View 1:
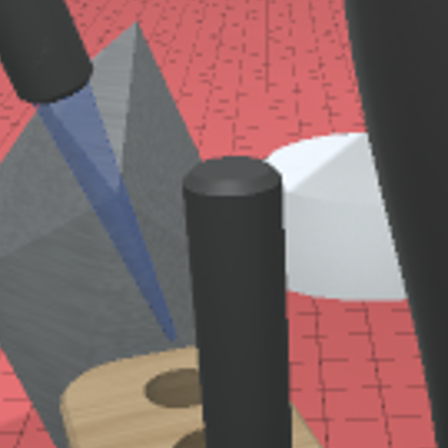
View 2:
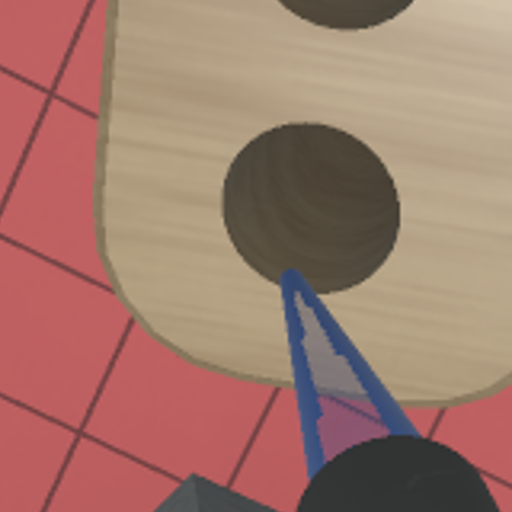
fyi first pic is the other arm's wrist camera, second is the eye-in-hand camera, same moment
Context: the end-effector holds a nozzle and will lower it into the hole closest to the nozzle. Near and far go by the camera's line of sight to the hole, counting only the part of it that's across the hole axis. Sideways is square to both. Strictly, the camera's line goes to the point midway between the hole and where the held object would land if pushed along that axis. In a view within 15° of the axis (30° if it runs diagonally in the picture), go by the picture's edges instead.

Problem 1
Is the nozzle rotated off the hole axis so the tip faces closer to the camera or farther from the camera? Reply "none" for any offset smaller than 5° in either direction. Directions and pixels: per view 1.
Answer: farther
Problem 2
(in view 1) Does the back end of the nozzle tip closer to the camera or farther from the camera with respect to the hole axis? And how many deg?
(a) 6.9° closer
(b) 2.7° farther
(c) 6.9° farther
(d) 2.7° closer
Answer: a
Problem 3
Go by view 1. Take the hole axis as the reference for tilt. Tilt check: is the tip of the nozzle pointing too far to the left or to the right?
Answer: right
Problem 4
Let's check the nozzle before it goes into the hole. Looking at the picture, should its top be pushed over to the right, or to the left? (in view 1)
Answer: Right
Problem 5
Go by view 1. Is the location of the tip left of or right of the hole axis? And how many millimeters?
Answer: left, 1 mm
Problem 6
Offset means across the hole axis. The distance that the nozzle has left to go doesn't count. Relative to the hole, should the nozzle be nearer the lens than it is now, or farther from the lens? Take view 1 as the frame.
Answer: Nearer
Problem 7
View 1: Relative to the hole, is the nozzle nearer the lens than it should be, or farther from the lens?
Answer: Farther
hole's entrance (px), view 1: (182, 387)
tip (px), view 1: (172, 338)
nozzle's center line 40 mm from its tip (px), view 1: (48, 66)
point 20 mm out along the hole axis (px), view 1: (169, 254)
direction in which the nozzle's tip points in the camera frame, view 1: [0.27, 0.75, 0.61]
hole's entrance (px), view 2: (311, 209)
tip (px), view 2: (291, 280)
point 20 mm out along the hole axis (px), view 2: (247, 320)
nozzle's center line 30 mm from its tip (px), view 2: (368, 466)
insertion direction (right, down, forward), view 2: [0.00, -0.42, 0.91]
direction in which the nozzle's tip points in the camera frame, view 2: [-0.29, -0.39, 0.87]
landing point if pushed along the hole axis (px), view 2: (311, 244)
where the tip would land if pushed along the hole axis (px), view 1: (177, 380)
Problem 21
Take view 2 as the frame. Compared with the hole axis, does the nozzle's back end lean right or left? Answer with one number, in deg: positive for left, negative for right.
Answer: -14.1
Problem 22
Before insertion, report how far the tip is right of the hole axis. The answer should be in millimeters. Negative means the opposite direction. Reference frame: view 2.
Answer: +1
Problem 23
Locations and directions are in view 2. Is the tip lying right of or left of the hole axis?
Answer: right
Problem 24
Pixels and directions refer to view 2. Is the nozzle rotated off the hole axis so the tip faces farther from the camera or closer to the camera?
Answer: farther
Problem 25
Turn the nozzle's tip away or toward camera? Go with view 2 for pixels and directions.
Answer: toward
